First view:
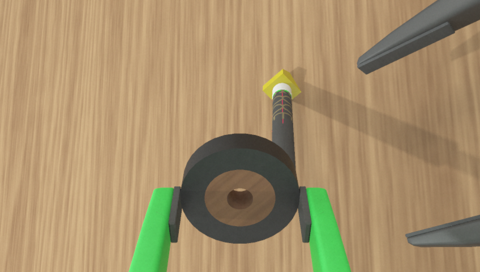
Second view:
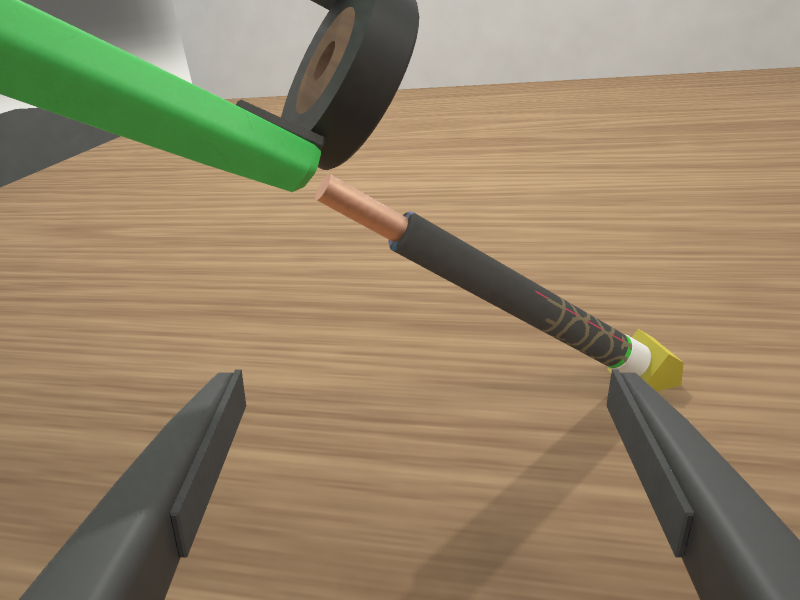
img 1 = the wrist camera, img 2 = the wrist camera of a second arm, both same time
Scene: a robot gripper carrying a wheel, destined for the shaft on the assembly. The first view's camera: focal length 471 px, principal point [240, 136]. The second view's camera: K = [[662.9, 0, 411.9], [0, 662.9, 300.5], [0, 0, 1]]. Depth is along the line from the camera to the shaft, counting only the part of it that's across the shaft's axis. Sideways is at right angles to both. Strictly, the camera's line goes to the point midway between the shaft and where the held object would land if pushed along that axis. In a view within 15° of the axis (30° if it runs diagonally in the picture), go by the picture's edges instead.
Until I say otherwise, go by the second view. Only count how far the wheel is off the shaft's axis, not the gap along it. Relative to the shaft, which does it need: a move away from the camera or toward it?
away

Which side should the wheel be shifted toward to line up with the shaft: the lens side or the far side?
the far side

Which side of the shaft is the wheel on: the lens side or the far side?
the lens side

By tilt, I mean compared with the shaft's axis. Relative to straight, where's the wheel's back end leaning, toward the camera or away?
It's leaning toward the camera.

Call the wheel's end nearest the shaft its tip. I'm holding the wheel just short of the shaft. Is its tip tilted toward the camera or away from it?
Away from the camera.

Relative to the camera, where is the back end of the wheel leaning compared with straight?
Toward the camera

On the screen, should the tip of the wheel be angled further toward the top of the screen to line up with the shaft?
No

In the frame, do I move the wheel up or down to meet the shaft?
down

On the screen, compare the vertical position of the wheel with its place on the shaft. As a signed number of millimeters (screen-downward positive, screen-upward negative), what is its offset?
-23.0 mm

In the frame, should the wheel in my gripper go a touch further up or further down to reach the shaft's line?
down
